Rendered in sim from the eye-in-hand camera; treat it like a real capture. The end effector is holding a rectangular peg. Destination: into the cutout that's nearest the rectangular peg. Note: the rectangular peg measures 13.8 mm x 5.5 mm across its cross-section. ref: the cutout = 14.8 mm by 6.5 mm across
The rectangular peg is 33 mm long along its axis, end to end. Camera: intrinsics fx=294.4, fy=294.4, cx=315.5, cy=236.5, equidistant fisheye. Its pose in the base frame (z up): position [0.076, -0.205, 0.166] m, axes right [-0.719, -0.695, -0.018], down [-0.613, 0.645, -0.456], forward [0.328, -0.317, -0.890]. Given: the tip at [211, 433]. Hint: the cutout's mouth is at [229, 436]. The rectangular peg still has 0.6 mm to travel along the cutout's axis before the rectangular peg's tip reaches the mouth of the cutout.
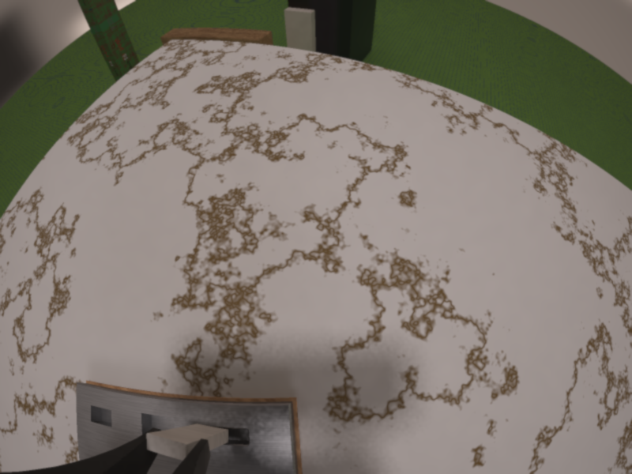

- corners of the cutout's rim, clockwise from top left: [210, 427], [247, 429], [248, 445], [211, 442]
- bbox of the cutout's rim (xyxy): [210, 427, 248, 445]
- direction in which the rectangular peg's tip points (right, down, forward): [0.08, 0.46, 0.88]
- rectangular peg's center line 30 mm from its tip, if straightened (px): [177, 447]
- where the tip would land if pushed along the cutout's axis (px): [212, 432]

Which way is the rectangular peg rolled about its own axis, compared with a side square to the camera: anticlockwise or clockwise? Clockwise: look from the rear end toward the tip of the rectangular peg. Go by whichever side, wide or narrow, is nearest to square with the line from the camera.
clockwise

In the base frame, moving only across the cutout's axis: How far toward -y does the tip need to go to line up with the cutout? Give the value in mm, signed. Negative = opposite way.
4.6

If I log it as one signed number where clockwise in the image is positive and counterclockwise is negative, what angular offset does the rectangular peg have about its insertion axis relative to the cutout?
5°

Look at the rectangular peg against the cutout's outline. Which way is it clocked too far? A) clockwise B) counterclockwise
A

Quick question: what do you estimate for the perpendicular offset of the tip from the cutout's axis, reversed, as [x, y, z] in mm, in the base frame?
[-5.3, -4.6, 0.0]

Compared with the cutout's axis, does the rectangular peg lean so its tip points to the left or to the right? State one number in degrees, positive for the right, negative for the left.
4

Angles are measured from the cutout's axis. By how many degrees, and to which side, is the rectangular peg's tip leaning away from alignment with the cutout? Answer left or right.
4 degrees, right

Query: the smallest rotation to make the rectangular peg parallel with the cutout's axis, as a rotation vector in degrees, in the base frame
[2, -3, 0]

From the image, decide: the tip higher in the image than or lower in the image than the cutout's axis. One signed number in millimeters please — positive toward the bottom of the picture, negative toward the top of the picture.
-0.4

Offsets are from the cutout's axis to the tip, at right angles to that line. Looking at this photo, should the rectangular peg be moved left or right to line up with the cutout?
It should be moved right.

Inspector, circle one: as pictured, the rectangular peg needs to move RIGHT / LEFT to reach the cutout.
Right
